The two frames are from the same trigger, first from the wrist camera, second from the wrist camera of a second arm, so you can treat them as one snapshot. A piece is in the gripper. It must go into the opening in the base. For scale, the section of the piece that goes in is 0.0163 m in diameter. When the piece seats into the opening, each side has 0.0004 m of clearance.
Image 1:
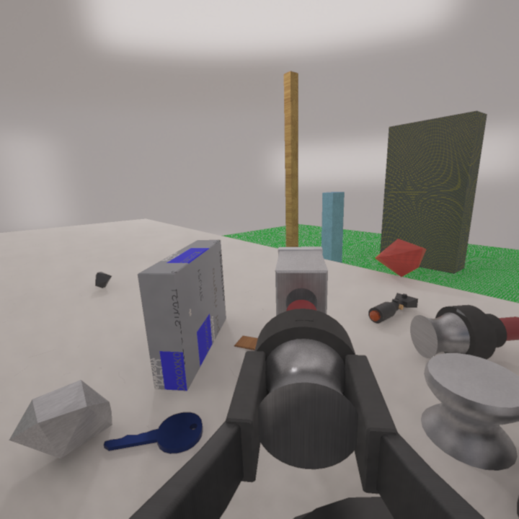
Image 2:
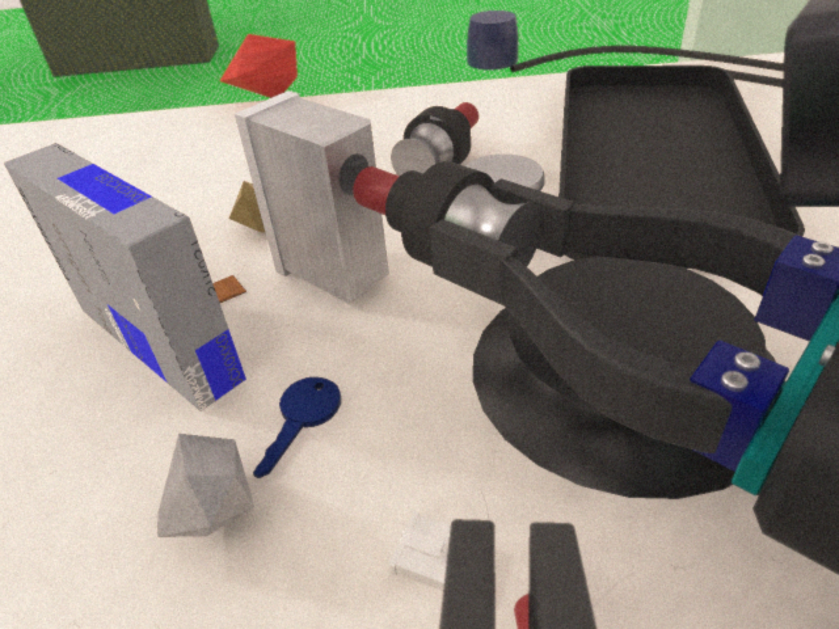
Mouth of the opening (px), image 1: (301, 302)
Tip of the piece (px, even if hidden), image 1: (301, 313)
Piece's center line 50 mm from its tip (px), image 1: (304, 374)
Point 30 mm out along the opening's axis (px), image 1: (302, 330)
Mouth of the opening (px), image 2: (354, 174)
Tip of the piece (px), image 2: (367, 186)
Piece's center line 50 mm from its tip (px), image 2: (465, 223)
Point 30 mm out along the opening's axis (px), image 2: (409, 195)
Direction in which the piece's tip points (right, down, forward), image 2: [-0.75, -0.39, 0.54]
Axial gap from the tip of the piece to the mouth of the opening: 0.7 cm
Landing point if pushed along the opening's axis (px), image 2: (355, 181)
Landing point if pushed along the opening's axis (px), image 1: (301, 308)
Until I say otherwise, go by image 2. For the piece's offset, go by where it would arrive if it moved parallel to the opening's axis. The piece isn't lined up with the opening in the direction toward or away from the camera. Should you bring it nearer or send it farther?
Nearer
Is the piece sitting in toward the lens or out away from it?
out
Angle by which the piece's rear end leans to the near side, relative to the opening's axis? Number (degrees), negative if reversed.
0
